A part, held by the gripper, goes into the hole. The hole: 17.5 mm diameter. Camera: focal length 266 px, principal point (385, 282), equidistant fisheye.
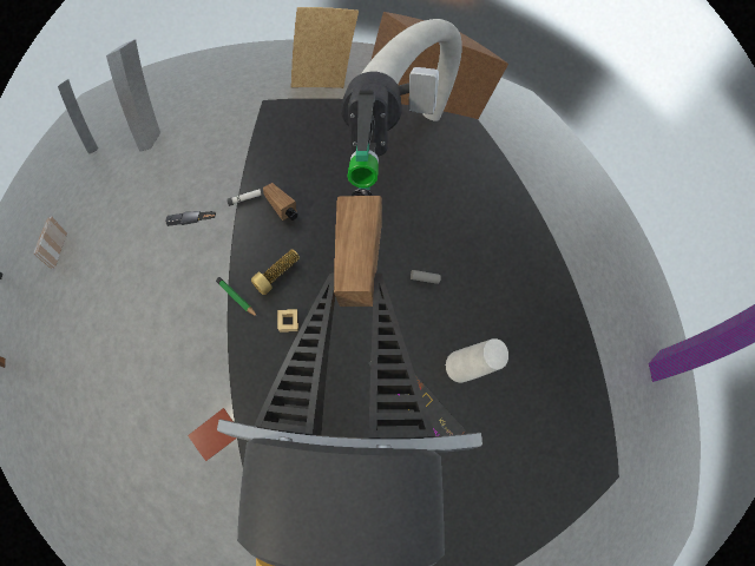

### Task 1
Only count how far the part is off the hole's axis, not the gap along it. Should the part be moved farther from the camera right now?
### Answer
No
